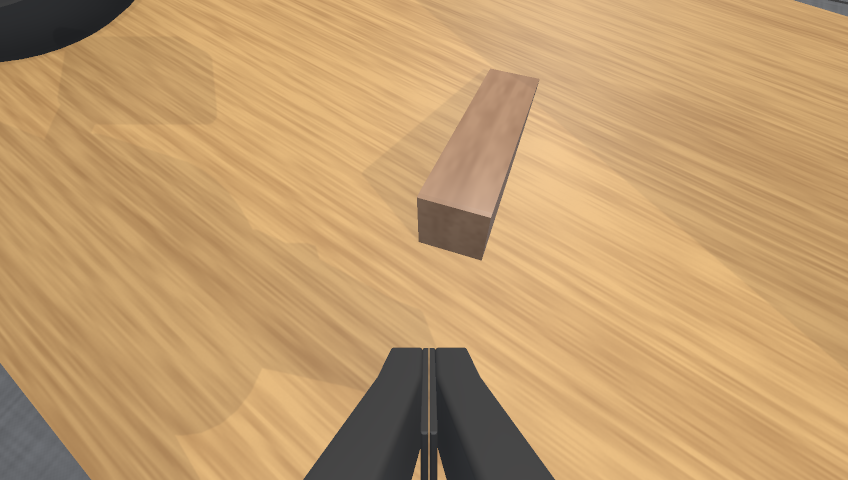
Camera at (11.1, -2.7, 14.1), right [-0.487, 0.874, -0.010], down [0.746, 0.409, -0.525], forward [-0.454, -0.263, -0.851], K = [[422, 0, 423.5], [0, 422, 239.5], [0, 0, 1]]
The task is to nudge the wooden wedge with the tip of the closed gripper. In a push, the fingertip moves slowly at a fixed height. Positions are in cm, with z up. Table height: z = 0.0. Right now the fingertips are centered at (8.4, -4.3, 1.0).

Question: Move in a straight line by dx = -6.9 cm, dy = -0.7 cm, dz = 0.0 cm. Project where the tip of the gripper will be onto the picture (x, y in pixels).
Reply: (500, 208)

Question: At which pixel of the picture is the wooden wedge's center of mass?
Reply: (479, 161)

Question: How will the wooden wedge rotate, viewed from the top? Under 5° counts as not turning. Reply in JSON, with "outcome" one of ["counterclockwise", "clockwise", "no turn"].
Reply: {"outcome": "counterclockwise"}
